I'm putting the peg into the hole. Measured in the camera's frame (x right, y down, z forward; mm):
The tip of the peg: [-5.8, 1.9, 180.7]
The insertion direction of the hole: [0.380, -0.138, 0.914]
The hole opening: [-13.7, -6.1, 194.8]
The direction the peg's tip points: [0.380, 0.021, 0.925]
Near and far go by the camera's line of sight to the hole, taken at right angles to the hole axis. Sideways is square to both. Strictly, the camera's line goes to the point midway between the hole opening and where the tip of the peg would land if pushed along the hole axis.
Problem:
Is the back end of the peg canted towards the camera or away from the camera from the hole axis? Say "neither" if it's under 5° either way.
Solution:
neither
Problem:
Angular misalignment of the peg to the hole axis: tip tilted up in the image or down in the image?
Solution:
down
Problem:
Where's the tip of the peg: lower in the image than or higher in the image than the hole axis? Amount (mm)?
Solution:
lower, 10 mm
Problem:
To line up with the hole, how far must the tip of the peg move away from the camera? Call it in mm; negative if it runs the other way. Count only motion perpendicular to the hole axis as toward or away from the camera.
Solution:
11
